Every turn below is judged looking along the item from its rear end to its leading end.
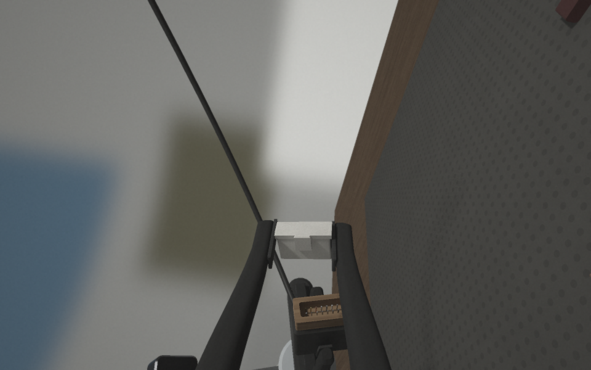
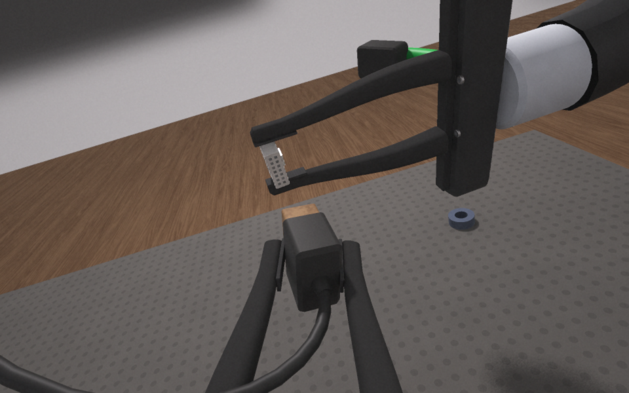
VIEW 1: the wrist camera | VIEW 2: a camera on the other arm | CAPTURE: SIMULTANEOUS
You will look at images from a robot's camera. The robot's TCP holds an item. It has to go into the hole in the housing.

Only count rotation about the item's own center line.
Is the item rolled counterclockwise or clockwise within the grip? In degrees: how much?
3.0 degrees clockwise
